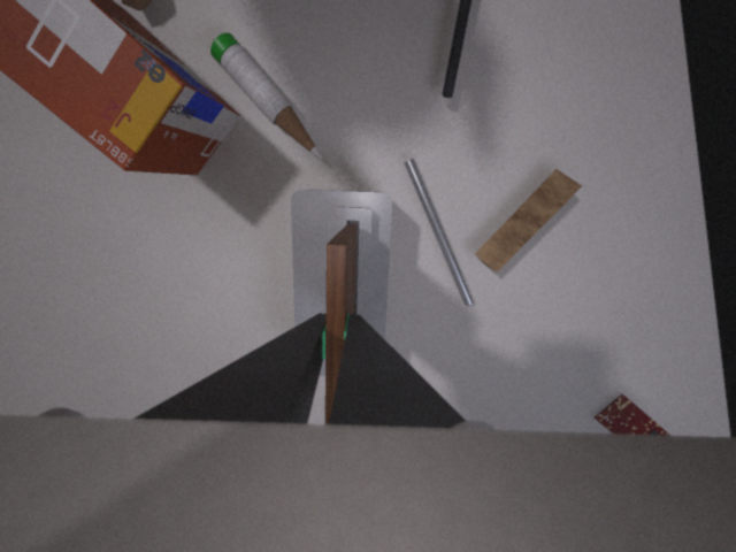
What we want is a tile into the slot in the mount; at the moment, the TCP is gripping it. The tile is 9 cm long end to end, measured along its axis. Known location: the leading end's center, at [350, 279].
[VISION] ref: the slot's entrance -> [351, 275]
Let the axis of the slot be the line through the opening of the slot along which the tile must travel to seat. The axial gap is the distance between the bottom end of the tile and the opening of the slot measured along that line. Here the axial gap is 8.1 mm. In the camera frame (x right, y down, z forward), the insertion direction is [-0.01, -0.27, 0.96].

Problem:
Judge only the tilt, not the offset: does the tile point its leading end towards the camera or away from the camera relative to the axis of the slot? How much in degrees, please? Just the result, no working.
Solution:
3° away
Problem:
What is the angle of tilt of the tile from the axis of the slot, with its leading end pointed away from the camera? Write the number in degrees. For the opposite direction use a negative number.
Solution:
+3
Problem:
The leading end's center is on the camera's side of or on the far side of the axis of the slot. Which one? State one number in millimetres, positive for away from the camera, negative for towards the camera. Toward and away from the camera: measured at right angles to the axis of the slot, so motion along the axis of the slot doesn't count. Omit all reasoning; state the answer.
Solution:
+0.2
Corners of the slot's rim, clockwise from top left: [346, 220], [359, 220], [356, 325], [345, 325]
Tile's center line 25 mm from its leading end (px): [348, 291]
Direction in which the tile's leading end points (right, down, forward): [0.00, -0.22, 0.98]
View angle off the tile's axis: 14°
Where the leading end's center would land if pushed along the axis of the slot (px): [351, 275]
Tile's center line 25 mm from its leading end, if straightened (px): [348, 294]
